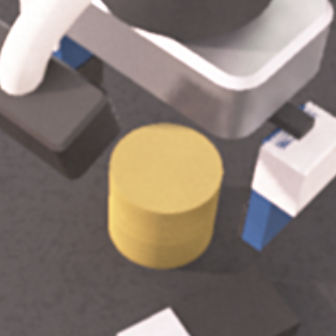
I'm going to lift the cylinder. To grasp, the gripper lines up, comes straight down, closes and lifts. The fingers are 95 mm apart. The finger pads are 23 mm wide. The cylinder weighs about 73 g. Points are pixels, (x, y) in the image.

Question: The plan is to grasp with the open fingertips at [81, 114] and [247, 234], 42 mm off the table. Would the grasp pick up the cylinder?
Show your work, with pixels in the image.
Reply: Way in: clear.
The fingers overlap it by 3 mm from their tips.
Width at the pads: 47 mm
Once gripped, the pads press on it head-on.
Weight: about 73 g
Center of mass: [163, 196], 1 mm horizontally from the middle of where it's gripped
The pads can hold that.
Answer: Yes.
